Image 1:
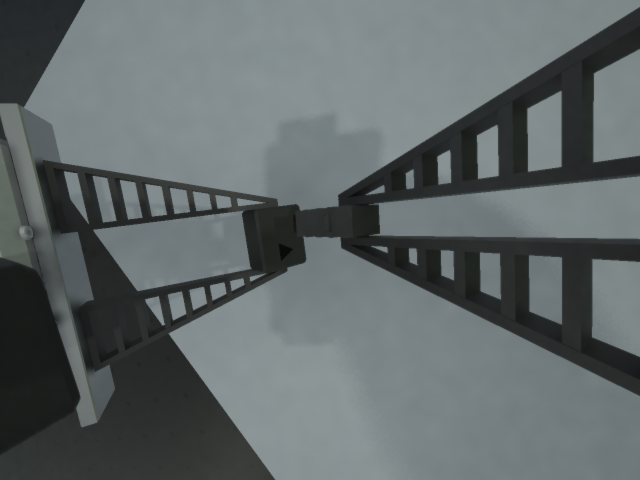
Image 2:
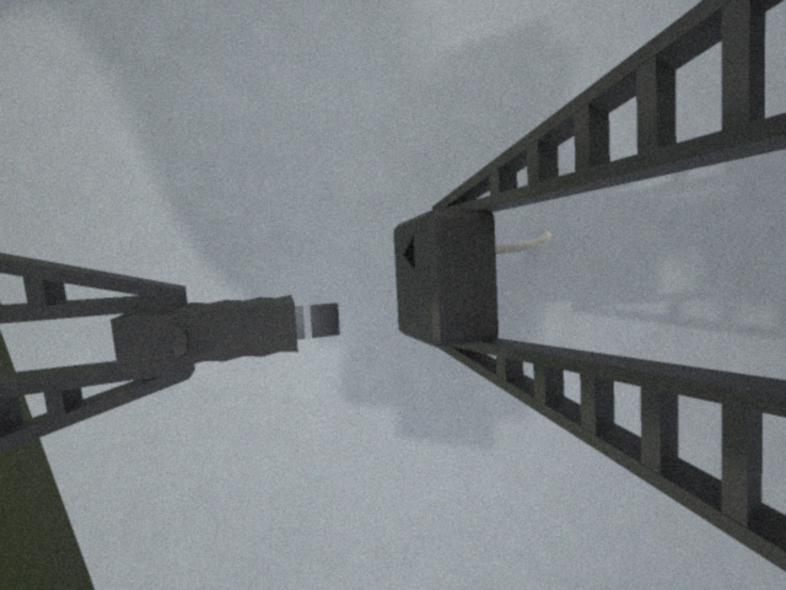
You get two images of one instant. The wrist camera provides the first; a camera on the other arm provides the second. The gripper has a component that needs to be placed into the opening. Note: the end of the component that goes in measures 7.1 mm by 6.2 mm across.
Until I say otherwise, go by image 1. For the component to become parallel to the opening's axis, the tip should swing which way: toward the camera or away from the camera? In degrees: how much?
away, 0.3 degrees
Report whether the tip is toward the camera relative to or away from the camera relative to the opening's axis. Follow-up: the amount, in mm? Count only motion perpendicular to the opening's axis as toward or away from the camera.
toward, 5 mm
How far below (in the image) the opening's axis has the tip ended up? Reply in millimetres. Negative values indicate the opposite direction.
-13
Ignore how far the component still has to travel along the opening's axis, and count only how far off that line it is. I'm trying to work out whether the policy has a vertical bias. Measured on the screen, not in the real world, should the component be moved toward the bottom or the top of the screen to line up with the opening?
Bottom
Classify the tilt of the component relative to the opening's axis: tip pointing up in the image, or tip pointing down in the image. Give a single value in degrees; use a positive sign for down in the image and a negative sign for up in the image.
0.6
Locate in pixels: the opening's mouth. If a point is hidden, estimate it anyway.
(284, 251)
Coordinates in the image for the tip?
(297, 223)
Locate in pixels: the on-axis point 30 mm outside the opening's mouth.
(322, 256)
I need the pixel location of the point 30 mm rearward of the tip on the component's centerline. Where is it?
(346, 221)
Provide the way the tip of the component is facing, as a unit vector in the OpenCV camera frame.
[-0.60, -0.02, 0.80]
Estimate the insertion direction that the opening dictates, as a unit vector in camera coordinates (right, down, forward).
[-0.59, -0.03, 0.81]
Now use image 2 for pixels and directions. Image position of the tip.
(337, 317)
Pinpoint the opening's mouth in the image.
(410, 253)
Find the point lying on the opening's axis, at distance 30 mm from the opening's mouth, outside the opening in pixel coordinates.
(281, 257)
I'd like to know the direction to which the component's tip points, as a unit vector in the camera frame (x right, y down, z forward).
[0.95, -0.08, 0.32]
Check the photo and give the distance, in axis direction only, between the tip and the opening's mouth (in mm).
19 mm
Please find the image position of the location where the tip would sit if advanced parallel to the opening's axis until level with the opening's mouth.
(417, 309)
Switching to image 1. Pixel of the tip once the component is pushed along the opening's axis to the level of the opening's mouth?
(275, 223)
